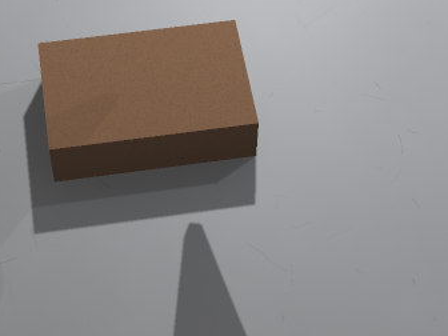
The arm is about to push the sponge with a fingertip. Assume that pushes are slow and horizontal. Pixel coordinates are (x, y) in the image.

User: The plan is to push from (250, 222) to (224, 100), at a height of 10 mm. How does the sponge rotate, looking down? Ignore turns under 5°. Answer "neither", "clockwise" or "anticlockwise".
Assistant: anticlockwise
